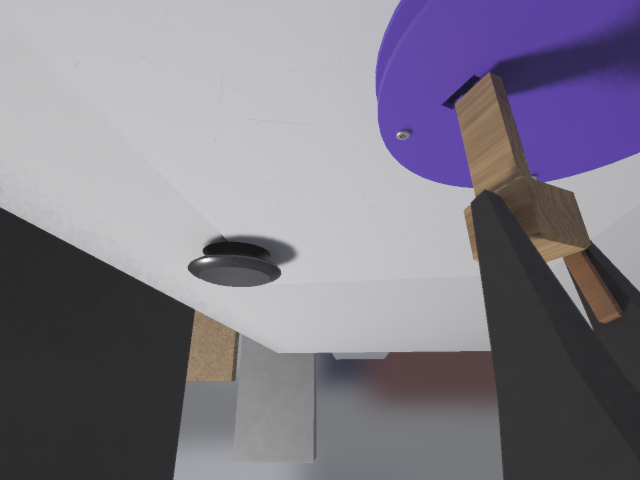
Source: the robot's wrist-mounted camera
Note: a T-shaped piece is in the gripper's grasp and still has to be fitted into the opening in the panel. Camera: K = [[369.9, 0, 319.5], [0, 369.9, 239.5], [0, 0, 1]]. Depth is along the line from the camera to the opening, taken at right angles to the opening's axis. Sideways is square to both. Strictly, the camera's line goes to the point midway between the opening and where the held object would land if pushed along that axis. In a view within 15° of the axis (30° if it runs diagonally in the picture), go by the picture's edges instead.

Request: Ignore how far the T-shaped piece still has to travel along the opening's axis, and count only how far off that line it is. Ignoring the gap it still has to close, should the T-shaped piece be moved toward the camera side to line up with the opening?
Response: No
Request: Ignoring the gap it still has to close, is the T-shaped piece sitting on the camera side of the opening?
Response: Yes
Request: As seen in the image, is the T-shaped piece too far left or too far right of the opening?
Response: Too far right
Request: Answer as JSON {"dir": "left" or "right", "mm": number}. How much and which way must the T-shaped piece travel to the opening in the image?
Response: {"dir": "left", "mm": 4}
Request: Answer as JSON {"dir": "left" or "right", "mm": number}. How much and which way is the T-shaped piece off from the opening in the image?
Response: {"dir": "right", "mm": 4}
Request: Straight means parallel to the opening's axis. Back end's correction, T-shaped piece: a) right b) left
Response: b
